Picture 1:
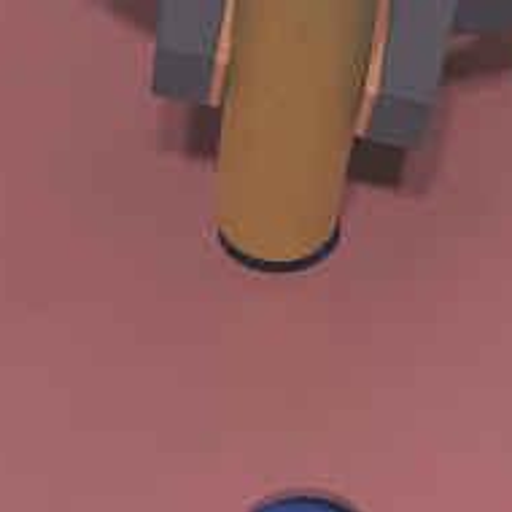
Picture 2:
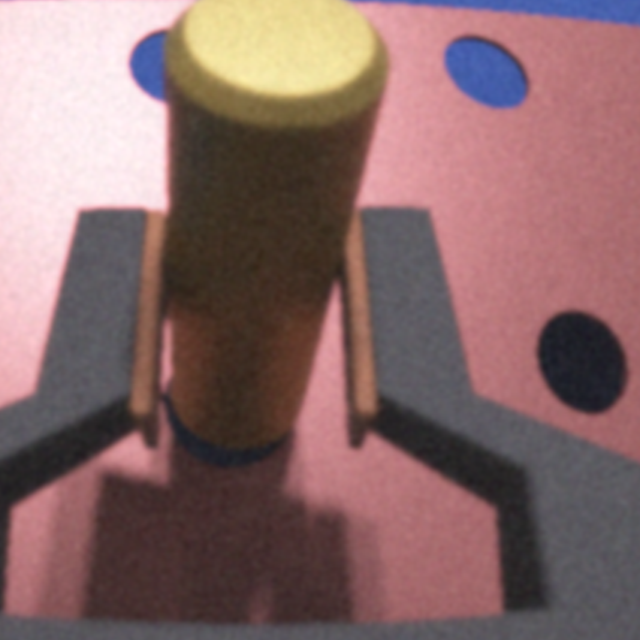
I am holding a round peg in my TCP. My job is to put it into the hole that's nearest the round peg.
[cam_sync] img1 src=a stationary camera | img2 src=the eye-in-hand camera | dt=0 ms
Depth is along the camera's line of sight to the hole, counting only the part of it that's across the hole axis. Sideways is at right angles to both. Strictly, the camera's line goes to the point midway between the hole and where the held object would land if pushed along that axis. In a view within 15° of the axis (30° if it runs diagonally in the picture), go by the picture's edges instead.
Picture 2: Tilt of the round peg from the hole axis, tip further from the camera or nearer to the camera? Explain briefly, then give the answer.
Tip at (237, 392)
50 mm back along its center line: (263, 175)
If it were straight, that would be at (322, 246)
The difference has a component of 39.1 px further from the camera
At about 8.06 px/mm, that's 39.1 / 8.06 = 4.9 mm
Its back end leans asin(4.9 / 50) = 6° that way, so its tip points nearer to the camera
Final answer: Nearer

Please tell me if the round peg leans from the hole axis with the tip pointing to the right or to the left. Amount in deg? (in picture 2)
Right, 11°

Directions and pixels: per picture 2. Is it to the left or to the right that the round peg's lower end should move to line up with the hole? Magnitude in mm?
Left, 0.3 mm
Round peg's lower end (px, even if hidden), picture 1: (274, 217)
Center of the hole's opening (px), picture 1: (279, 229)
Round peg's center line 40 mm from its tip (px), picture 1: (297, 57)
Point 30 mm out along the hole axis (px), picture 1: (278, 89)
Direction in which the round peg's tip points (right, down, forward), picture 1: [-0.07, 0.41, 0.91]
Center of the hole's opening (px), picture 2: (229, 403)
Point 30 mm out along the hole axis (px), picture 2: (268, 336)
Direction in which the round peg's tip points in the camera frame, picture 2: [-0.07, 0.60, 0.80]
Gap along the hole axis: 3.4 mm
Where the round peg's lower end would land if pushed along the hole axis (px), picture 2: (234, 398)
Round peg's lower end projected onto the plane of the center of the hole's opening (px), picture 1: (274, 232)
